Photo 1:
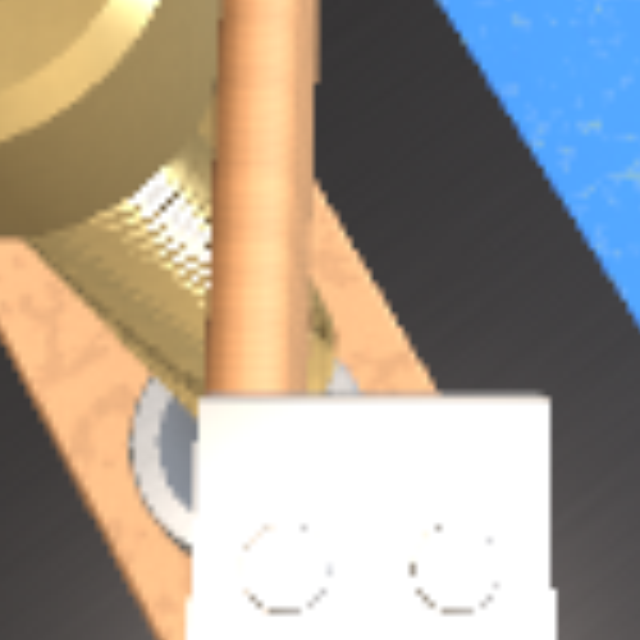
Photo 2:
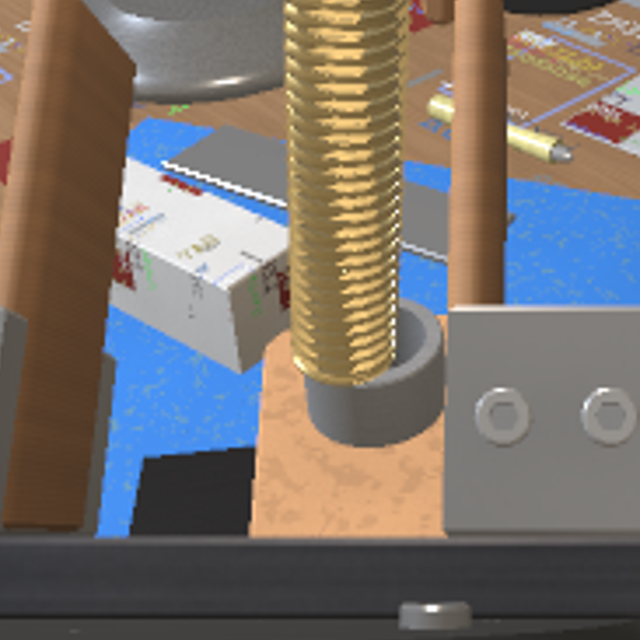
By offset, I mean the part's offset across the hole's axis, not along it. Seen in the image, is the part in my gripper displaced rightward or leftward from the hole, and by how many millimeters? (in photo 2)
Leftward, 4.4 mm
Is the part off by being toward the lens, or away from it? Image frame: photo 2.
Toward the lens, 6.0 mm.
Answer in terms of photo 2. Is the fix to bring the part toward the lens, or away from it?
Away from the lens, 6.0 mm.
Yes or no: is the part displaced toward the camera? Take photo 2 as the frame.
Yes
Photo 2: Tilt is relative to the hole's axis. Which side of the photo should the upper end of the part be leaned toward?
The left.
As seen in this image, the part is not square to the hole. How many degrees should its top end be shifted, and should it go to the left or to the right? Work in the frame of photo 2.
5 degrees, to the left
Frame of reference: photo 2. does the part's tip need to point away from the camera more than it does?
no
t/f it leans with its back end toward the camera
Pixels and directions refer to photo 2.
true
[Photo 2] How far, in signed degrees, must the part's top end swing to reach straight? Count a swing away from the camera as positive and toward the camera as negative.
+6°
